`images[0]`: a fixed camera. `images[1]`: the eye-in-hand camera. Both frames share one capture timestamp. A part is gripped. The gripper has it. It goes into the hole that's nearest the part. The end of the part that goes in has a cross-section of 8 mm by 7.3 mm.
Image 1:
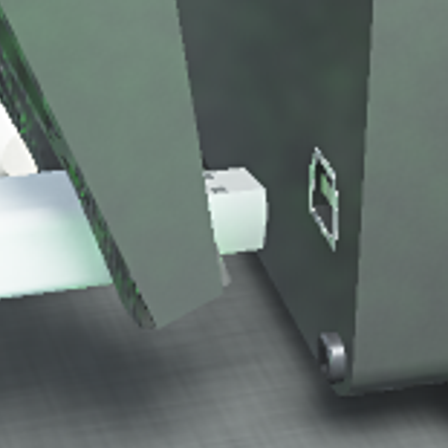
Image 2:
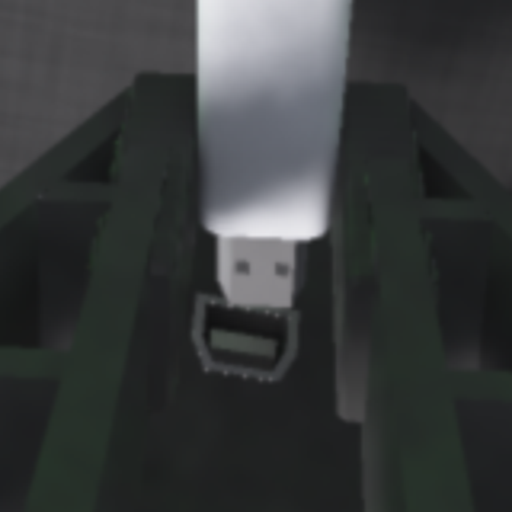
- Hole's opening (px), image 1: (323, 195)
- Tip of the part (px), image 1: (253, 205)
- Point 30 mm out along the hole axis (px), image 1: (76, 229)
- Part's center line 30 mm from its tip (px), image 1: (16, 235)
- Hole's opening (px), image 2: (244, 338)
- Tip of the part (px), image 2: (261, 276)
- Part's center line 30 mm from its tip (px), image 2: (272, 45)
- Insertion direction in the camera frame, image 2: [-0.17, 0.72, 0.68]
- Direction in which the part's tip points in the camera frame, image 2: [-0.01, 0.66, 0.75]
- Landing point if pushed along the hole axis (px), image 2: (245, 337)
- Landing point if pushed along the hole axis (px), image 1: (323, 195)
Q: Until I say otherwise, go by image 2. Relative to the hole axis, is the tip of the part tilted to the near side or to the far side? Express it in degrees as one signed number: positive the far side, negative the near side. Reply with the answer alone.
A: 7
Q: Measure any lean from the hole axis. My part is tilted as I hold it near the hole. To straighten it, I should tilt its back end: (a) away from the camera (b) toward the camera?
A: a
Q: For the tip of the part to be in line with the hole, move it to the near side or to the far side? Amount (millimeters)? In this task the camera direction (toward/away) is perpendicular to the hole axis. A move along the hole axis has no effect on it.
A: 0.0 mm
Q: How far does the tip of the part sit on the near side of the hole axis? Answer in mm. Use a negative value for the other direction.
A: 0.0
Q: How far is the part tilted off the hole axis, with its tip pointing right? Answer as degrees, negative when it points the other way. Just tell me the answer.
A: 8
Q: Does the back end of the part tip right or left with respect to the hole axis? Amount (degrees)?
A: Left, 8 degrees
